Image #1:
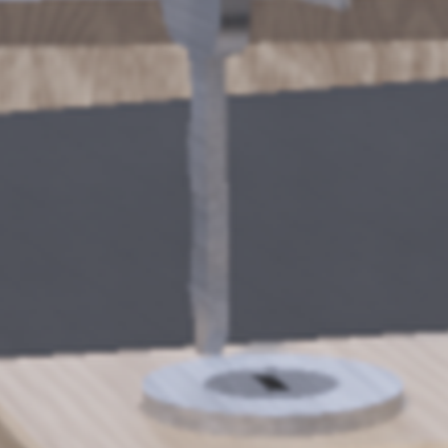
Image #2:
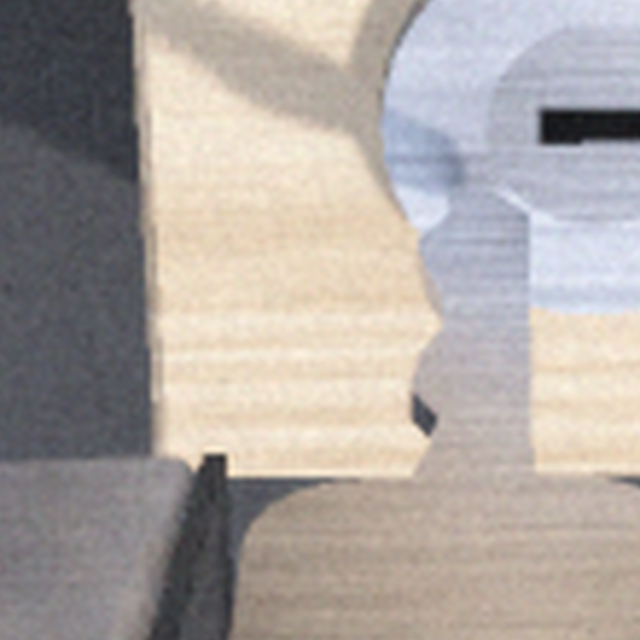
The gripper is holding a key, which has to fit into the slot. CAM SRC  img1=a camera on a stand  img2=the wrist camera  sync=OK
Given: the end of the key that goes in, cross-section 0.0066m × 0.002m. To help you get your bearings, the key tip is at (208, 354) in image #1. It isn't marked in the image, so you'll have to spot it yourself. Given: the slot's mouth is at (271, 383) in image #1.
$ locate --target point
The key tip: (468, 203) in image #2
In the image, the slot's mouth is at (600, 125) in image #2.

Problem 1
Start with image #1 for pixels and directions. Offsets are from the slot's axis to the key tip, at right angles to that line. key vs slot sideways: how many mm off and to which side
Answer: 5.8 mm, left
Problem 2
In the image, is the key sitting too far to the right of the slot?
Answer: No
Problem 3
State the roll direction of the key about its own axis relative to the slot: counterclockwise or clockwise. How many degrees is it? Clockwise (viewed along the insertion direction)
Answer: 2° counterclockwise
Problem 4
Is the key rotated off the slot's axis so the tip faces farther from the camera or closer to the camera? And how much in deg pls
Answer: 1° closer
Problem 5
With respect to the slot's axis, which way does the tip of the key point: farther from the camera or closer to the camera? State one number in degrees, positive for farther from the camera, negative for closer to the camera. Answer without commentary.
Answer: -1
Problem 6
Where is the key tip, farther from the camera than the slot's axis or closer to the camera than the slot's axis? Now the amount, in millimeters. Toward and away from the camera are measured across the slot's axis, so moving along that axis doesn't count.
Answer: 6.0 mm farther
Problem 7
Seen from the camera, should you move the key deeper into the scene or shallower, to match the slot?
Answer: Shallower
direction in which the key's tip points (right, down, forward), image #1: [0.06, 0.97, 0.22]
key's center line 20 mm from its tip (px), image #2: (466, 395)
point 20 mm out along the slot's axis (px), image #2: (623, 306)
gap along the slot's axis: 1.4 mm
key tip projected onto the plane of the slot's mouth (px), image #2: (467, 192)
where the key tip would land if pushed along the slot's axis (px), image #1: (208, 368)
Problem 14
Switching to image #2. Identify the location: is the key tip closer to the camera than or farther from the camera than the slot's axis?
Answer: farther
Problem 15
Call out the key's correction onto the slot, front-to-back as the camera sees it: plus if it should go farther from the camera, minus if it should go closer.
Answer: -3.4 mm
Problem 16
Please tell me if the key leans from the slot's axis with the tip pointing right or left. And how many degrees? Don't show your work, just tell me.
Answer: 2° right
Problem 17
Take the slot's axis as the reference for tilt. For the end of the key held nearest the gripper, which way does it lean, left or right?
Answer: left
